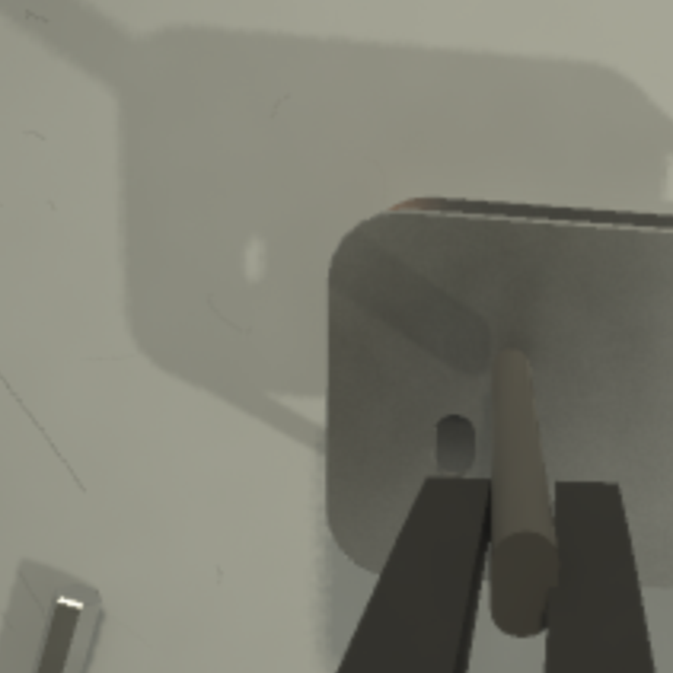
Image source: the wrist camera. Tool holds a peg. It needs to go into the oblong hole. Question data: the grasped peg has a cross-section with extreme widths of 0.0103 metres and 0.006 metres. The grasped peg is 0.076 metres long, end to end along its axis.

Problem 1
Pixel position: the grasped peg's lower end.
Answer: (510, 380)

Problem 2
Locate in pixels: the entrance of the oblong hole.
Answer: (454, 447)

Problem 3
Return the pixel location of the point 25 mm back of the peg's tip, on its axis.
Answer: (513, 425)

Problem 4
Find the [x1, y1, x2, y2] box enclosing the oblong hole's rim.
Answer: [432, 415, 475, 478]

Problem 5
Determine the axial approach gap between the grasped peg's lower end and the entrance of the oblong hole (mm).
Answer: 6

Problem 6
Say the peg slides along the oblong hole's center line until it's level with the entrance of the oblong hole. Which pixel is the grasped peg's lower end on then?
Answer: (512, 372)

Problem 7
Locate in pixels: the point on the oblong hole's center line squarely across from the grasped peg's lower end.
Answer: (450, 457)

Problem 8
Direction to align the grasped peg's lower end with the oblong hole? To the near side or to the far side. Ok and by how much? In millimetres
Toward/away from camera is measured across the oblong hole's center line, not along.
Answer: 15 mm to the far side

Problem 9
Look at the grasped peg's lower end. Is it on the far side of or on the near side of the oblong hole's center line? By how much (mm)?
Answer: 15 mm to the near side

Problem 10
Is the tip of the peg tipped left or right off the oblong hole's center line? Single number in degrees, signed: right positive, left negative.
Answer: -3.6

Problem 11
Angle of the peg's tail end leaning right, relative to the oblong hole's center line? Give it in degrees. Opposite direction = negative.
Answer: 3.6
